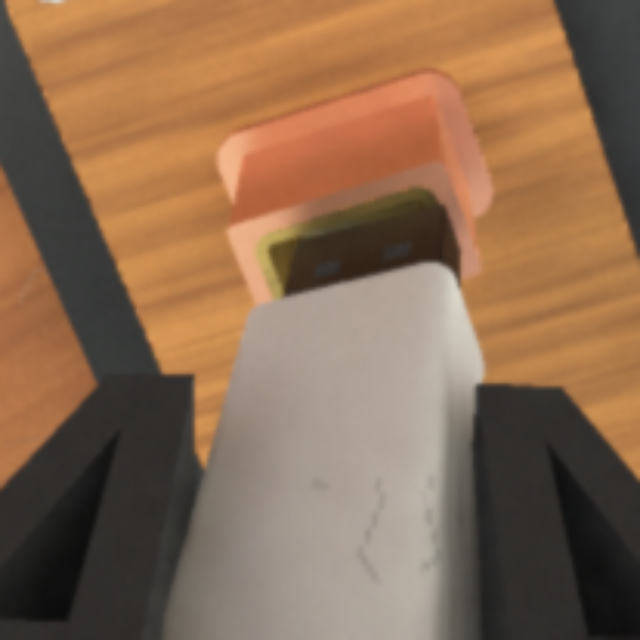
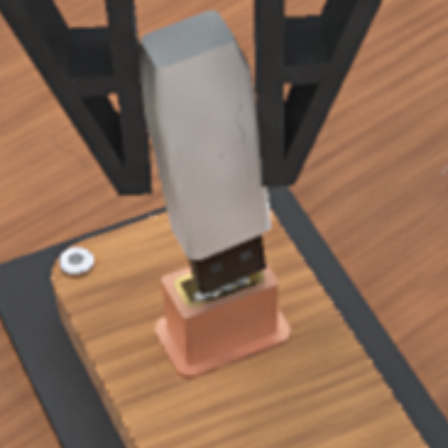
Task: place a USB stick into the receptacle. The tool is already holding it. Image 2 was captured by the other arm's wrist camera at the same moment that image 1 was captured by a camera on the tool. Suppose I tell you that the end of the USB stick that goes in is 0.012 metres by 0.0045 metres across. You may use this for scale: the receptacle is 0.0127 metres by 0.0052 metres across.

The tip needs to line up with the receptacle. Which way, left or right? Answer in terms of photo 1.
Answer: Left
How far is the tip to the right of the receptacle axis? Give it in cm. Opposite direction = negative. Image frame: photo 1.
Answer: 0.18
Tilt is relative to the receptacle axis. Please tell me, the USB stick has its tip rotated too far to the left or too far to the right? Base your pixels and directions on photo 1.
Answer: Too far to the right.
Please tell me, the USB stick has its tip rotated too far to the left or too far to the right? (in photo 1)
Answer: Too far to the right.
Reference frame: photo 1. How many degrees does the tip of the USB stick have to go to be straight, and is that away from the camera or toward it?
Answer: 2°, away from the camera
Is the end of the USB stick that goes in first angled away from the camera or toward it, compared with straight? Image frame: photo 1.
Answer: toward
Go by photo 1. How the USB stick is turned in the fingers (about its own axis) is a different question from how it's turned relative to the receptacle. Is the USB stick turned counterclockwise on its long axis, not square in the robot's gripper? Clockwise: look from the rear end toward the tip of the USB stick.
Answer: Yes
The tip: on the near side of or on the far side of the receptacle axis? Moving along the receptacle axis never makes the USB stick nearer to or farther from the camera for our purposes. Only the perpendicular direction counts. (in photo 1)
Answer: Near side
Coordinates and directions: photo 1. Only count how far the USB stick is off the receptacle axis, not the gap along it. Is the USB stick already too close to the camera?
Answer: Yes
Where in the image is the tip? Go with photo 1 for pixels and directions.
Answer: [378, 246]
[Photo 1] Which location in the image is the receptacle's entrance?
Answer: [354, 250]
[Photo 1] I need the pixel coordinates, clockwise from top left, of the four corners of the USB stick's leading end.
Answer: [294, 239], [444, 201], [462, 253], [313, 289]
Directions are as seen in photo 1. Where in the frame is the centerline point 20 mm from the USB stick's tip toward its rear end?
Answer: [354, 409]
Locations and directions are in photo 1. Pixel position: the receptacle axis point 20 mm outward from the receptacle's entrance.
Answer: [353, 403]
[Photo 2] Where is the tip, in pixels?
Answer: [229, 273]
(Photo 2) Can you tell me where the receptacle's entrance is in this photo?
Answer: [219, 280]
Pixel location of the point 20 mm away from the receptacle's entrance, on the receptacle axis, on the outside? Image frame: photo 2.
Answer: [215, 197]
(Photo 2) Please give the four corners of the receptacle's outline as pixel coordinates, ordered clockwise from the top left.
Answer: [178, 282], [247, 257], [260, 278], [191, 304]
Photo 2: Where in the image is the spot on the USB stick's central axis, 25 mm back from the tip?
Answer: [211, 172]
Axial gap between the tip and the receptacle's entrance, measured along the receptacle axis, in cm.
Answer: 0.07 cm
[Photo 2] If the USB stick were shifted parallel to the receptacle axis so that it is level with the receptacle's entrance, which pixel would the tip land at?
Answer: [229, 276]
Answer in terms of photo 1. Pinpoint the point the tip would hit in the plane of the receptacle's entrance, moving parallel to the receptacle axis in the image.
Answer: [377, 241]
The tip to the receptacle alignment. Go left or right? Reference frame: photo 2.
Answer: Left
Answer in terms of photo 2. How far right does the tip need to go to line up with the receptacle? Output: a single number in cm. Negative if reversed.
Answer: -0.17
